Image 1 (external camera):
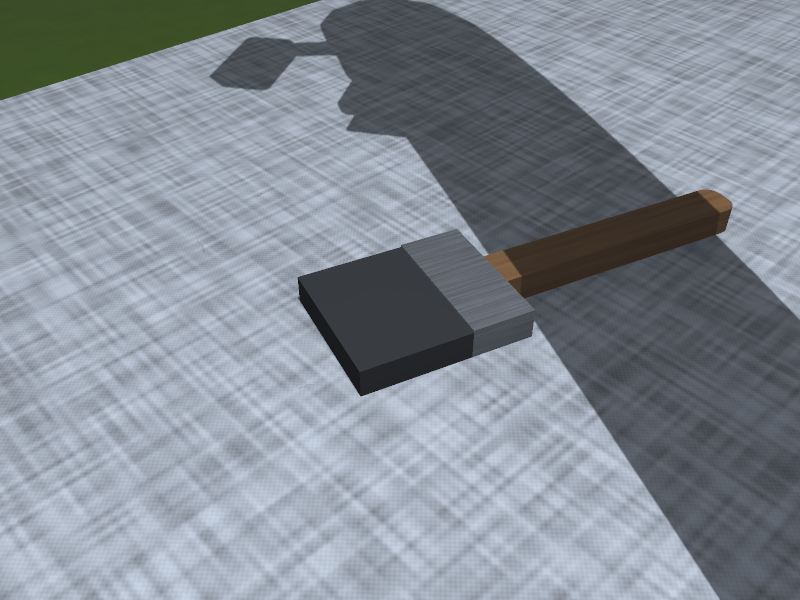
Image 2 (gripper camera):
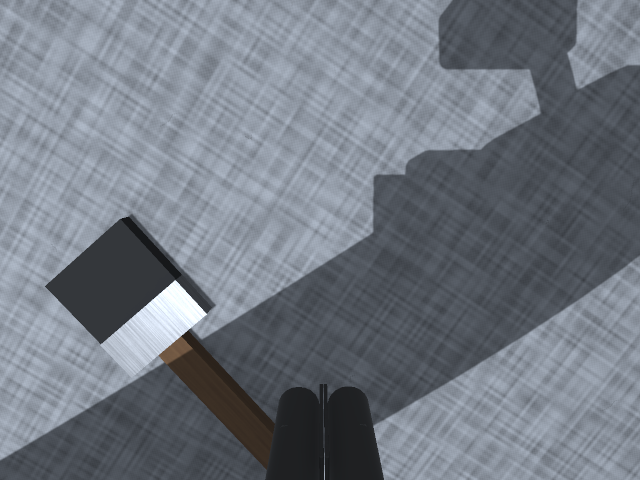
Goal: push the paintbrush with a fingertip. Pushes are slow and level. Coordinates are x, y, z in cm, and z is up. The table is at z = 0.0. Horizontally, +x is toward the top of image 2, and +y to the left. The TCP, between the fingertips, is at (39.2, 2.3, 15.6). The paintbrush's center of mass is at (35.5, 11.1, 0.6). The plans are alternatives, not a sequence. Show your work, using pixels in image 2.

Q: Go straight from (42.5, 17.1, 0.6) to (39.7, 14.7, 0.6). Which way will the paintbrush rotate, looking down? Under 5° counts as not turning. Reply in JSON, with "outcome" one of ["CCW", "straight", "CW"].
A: Center of mass: (171, 341)
Path: (59, 222) to (105, 271)
The line of the push goes through the center of mass.
That leaves almost no lever to turn it.
Answer: {"outcome": "straight"}

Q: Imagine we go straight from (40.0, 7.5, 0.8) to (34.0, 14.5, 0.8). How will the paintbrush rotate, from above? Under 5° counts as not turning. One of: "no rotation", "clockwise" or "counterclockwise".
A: Center of mass: (171, 341)
Path: (230, 266) to (113, 365)
Looking along the push, its line passes 1.1 cm right of the center of mass.
Pushing on the right turns it counterclockwise.
Answer: counterclockwise

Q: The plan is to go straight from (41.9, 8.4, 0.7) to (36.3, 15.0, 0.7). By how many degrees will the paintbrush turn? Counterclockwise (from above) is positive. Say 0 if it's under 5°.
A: Center of mass: (171, 341)
Path: (214, 233) to (104, 328)
Looking along the push, its line passes 3.1 cm right of the center of mass.
Pushing on the right turns it counterclockwise.
Answer: 31

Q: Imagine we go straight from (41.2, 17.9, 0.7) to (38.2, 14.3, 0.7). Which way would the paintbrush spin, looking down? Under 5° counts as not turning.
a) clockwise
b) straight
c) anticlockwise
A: Center of mass: (171, 341)
Path: (46, 244) to (112, 296)
The line of the push goes through the center of mass.
That leaves almost no lever to turn it.
Answer: b
